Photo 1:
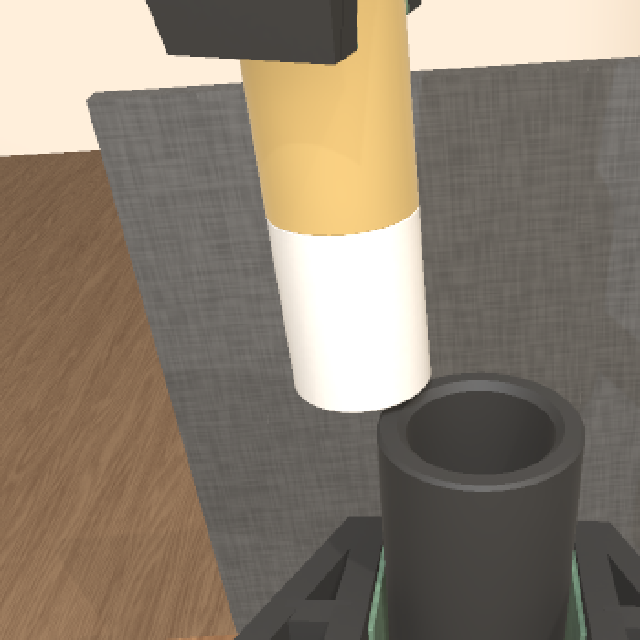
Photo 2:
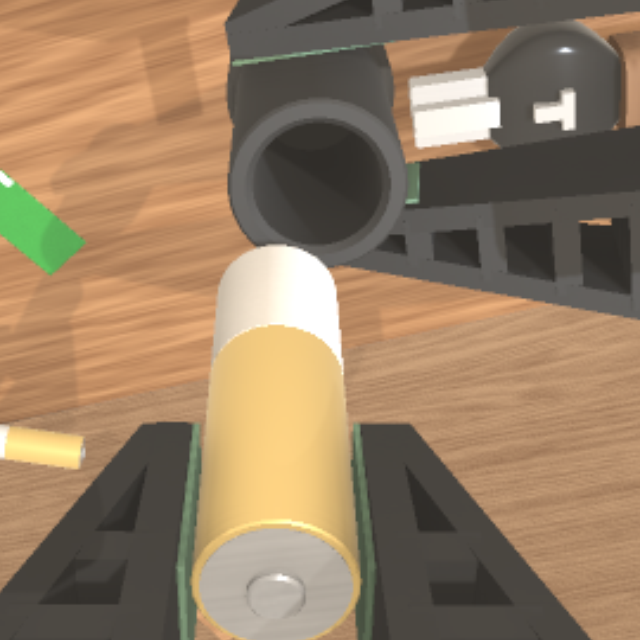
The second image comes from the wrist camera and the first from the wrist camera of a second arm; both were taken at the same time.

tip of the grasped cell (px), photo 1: (363, 379)
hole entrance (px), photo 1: (481, 423)
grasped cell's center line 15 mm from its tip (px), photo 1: (347, 243)
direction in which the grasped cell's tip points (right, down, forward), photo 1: [0.03, 0.81, 0.58]
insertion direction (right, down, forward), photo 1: [-0.01, 0.81, 0.59]
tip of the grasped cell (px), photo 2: (276, 297)
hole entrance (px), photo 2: (317, 188)
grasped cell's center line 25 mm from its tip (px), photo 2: (276, 416)
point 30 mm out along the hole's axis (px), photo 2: (327, 307)
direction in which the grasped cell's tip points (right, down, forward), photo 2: [0.00, -0.53, 0.85]
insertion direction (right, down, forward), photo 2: [0.00, -0.50, 0.87]
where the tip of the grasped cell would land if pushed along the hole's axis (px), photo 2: (276, 294)
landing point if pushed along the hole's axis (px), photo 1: (363, 384)
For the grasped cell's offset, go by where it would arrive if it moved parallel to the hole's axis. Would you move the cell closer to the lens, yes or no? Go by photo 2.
Yes
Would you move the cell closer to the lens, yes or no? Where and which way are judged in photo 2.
Yes
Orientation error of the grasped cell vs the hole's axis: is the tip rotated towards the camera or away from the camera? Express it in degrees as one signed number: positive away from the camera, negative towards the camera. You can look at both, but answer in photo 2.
-3
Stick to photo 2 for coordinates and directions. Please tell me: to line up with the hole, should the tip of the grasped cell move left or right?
right
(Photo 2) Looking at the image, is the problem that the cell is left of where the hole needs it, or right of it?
It's left of it.
